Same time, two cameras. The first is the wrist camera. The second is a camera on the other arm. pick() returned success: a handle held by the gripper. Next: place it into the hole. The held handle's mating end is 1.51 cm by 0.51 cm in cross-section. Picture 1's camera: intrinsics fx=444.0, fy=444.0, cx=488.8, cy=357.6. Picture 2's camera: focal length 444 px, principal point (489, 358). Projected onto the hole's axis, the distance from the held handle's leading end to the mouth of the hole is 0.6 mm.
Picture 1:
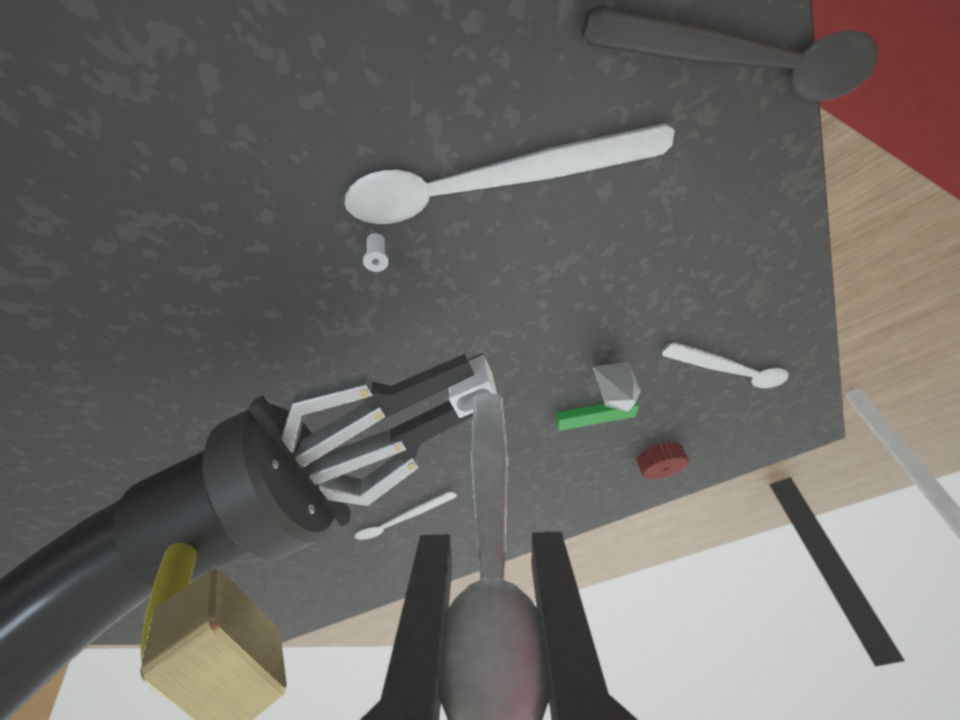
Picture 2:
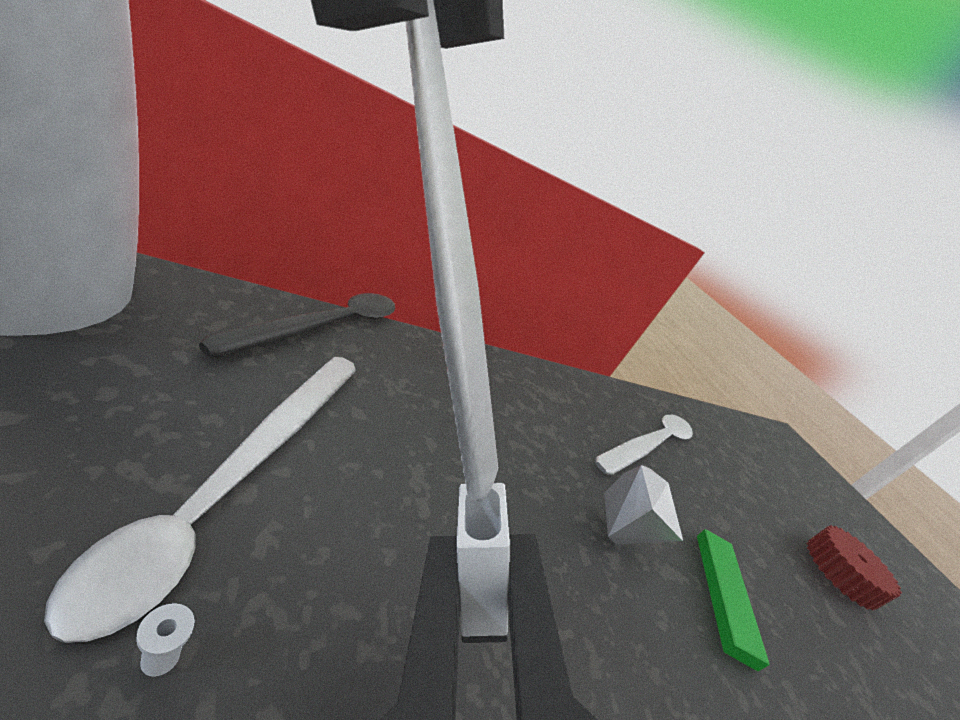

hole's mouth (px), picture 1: (474, 400)
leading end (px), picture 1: (487, 395)
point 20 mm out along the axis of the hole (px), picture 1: (476, 419)
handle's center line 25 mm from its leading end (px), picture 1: (488, 417)
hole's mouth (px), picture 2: (482, 511)
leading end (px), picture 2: (484, 490)
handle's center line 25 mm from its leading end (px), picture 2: (475, 421)
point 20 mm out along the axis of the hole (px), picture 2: (481, 453)
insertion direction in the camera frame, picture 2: [0.01, 0.90, 0.43]
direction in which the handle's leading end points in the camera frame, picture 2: [0.09, 0.87, 0.48]
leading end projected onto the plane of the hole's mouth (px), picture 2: (484, 491)
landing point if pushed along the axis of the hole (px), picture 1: (487, 395)
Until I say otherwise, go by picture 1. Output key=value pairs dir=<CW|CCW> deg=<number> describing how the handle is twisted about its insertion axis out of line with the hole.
dir=CW deg=24
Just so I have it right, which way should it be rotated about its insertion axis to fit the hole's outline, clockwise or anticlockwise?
Anticlockwise
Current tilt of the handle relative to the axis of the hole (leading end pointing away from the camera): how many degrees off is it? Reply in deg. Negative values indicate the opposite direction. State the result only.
4
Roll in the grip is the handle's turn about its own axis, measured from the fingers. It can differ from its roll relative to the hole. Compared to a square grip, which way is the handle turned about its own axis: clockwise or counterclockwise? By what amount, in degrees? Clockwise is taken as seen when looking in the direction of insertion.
2° clockwise
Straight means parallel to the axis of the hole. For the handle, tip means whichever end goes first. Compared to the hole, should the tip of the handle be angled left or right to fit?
Left.
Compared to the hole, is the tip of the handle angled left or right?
Right.
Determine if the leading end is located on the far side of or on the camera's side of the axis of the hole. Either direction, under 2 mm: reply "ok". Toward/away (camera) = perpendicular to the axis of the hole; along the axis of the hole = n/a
ok
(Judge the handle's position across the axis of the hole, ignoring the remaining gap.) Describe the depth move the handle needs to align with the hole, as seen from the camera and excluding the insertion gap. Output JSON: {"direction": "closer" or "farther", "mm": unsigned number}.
{"direction": "farther", "mm": 1.5}
